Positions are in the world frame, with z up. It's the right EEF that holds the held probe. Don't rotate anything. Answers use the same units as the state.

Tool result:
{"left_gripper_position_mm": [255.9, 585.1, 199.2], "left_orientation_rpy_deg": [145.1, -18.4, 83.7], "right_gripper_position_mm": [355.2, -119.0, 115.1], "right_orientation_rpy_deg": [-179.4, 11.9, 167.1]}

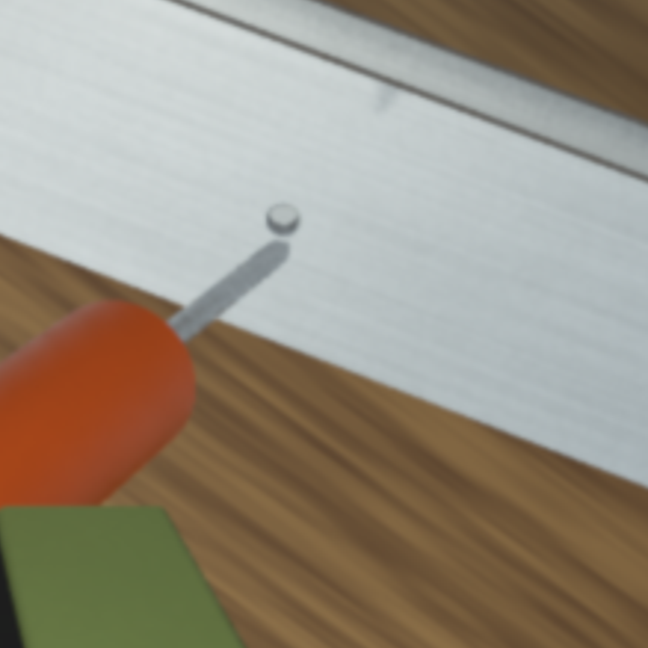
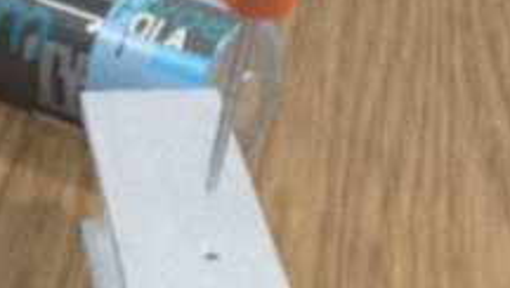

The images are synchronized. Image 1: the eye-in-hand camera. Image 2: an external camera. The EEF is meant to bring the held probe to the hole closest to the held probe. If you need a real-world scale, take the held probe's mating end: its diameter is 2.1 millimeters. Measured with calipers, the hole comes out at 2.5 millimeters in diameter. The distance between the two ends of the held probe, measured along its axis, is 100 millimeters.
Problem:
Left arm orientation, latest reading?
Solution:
[145.1, -18.4, 83.7]
